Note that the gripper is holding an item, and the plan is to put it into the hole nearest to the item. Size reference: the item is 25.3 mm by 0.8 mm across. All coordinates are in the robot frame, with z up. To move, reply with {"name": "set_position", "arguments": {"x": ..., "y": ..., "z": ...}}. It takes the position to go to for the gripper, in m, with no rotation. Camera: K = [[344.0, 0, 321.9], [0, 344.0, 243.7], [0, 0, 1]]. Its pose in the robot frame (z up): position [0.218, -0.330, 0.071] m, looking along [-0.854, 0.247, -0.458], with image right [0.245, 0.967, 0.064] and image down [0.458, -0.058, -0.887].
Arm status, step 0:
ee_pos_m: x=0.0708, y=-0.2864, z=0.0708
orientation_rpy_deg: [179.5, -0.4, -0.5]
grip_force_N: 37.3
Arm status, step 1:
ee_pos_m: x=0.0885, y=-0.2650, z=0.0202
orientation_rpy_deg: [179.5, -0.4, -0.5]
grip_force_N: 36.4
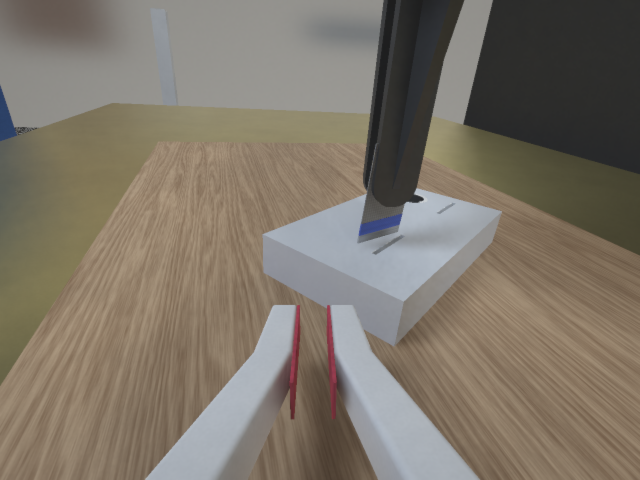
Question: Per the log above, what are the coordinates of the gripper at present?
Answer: x=0.0885, y=-0.2650, z=0.0202
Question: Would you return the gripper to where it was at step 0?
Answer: {"name": "set_position", "arguments": {"x": 0.0708, "y": -0.2864, "z": 0.0708}}
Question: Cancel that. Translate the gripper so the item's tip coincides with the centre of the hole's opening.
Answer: {"name": "set_position", "arguments": {"x": 0.0920, "y": -0.2607, "z": 0.0181}}
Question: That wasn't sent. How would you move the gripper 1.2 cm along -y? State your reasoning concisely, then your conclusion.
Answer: Now at x=0.0885, y=-0.2650, z=0.0202
Move by x=0.0000, y=-0.0120, z=0.0000
x: 0.0885 + 0.0000 = 0.0885
y: -0.2650 - 0.0120 = -0.2770
z: 0.0202 + 0.0000 = 0.0202
Answer: {"name": "set_position", "arguments": {"x": 0.0885, "y": -0.2770, "z": 0.0202}}
